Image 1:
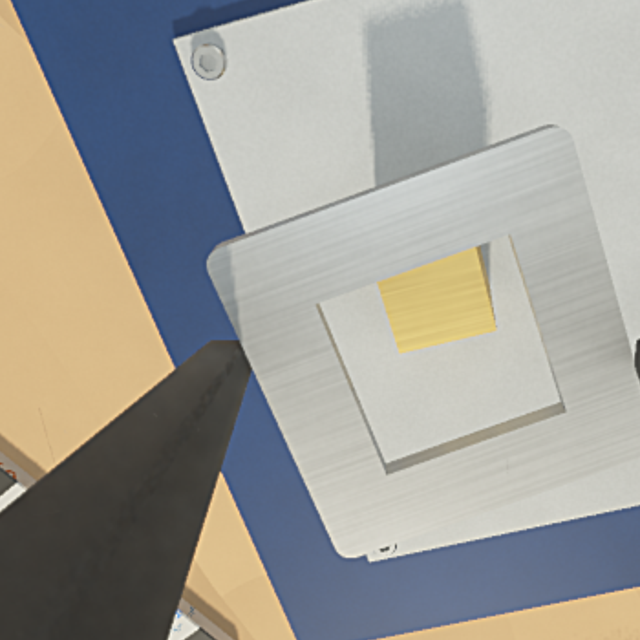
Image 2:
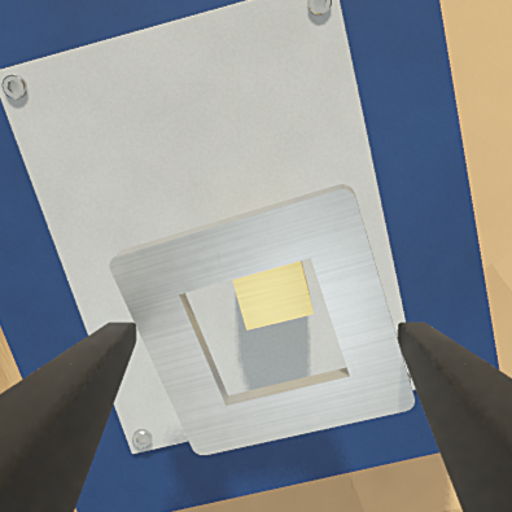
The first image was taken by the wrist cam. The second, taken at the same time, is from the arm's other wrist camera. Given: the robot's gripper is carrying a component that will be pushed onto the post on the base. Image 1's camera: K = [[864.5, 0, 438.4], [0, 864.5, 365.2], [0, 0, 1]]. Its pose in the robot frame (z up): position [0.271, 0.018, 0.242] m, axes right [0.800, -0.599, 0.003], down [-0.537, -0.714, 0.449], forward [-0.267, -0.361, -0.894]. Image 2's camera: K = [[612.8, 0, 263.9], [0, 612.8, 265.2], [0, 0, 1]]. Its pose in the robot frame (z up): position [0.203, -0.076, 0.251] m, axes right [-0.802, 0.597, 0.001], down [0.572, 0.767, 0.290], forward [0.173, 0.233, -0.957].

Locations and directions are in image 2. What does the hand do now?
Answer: Swing the component's back end 5 deg to the right and 6 deg nearer to the camera, pivoting on its leading end. Roll it 4 deg clockwise, as seen from its back end. Then slide it straight on.
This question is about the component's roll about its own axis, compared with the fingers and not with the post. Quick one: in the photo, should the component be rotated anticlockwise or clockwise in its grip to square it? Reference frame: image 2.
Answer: It should be rotated clockwise in its grip.
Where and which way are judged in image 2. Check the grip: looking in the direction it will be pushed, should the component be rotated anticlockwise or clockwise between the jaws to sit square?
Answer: It should be rotated clockwise between the jaws.
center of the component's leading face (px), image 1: (443, 351)
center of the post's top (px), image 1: (434, 297)
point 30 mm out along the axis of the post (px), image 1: (434, 370)
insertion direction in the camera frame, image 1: [0.00, -0.45, 0.89]
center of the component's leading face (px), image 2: (267, 327)
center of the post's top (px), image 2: (271, 290)
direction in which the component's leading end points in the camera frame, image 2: [0.09, -0.38, 0.92]
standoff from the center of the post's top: 24.4 mm
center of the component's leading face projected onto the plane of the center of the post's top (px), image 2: (266, 292)
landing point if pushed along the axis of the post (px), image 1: (442, 293)
